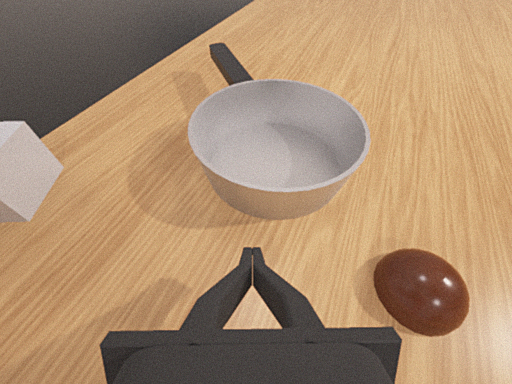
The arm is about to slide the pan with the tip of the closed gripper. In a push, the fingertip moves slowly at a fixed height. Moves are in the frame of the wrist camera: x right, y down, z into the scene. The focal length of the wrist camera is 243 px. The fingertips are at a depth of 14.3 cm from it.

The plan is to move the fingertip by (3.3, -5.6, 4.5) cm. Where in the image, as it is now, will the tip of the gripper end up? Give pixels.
(296, 169)

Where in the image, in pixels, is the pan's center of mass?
(272, 145)

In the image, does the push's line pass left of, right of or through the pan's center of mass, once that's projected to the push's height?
Right of it

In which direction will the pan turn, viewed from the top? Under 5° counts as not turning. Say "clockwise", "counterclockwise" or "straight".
counterclockwise

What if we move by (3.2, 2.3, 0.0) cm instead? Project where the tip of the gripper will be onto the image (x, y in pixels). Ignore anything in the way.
(307, 296)

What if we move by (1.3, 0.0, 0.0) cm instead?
(274, 257)
